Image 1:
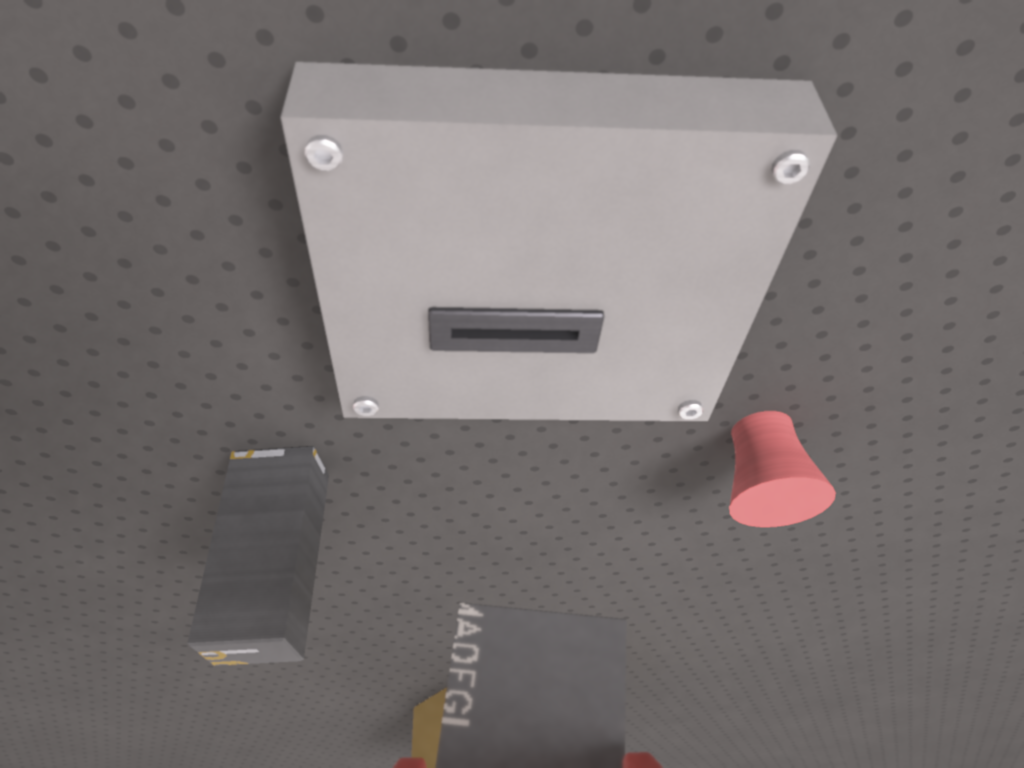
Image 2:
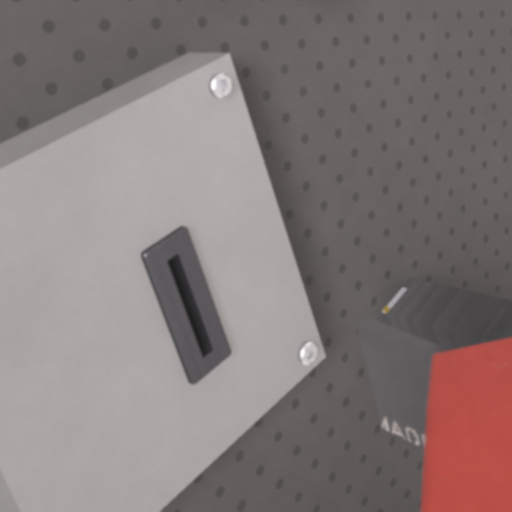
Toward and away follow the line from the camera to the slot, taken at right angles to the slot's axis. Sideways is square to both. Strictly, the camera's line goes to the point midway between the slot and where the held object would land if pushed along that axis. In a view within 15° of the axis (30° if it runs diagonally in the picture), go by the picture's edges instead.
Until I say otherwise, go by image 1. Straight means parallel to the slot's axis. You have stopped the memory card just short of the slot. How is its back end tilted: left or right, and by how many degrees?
Left, 7°
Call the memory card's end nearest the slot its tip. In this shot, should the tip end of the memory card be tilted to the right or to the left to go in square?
It should be tilted to the left.
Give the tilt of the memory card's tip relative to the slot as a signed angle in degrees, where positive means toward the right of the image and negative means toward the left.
+7°
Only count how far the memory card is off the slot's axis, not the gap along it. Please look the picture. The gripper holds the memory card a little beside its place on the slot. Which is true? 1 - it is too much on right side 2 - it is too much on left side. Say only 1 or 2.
1
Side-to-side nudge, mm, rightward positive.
-2 mm
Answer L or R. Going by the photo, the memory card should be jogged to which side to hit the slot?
L
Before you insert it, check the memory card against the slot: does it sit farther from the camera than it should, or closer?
Closer
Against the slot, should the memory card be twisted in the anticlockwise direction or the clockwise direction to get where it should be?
clockwise
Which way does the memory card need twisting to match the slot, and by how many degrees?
Clockwise, 3°
